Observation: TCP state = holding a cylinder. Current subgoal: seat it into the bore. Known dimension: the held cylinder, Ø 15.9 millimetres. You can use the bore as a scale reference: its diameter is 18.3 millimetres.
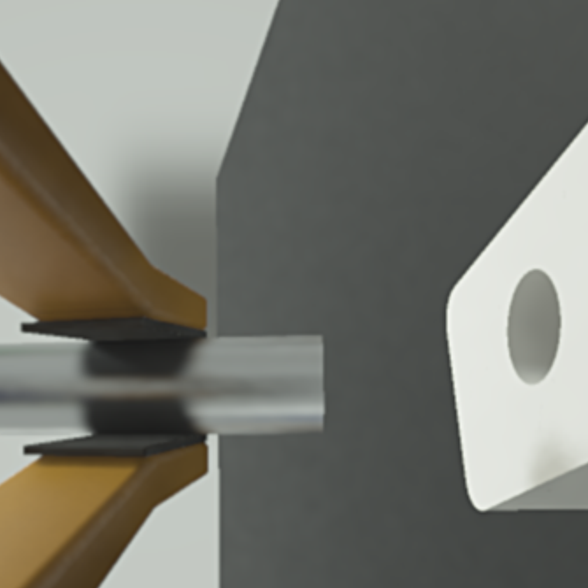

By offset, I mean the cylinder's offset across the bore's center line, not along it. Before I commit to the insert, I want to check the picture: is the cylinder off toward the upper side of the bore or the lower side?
It's off toward the lower side in the picture.

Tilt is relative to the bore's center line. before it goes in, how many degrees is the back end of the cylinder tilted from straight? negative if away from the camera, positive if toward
-11°

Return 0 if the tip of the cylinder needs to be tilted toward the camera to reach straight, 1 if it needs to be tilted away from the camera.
1

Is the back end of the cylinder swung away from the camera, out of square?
Yes

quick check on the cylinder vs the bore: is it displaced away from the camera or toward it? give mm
away from the camera, 3 mm
